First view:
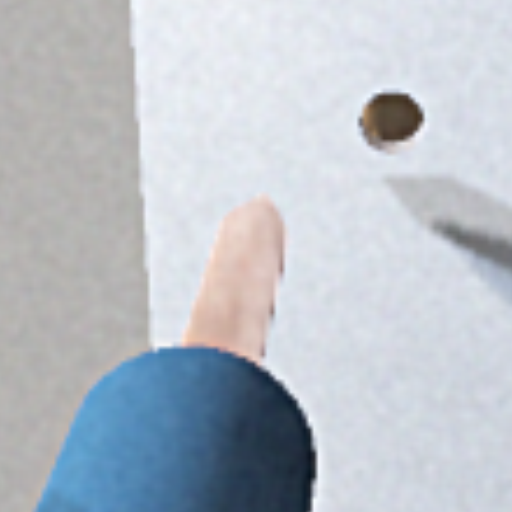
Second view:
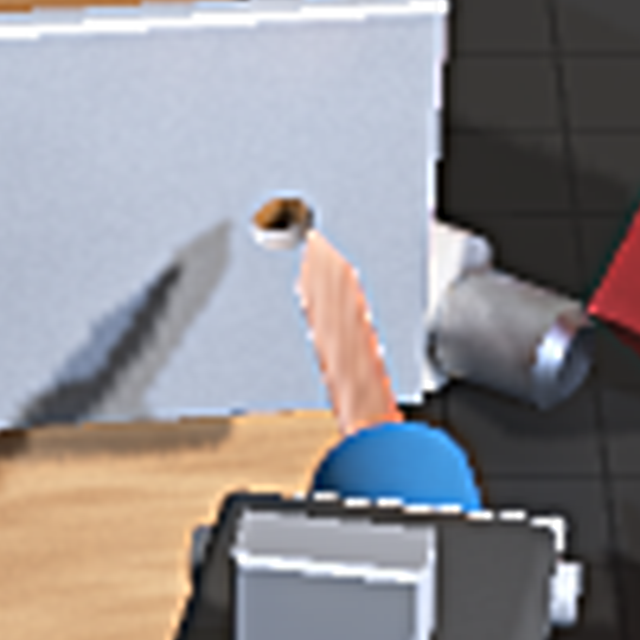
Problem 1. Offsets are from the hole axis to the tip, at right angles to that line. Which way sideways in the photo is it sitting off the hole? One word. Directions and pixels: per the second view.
right
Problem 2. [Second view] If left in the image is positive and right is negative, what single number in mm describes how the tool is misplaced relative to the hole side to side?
-2 mm
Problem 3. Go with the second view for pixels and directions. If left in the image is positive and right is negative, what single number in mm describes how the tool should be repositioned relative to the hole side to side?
+2 mm
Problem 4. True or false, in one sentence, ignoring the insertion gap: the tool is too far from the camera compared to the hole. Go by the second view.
False, it is not too far from the camera.
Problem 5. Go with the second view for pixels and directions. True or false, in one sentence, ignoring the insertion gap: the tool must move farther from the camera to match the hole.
True, it must move farther from the camera.
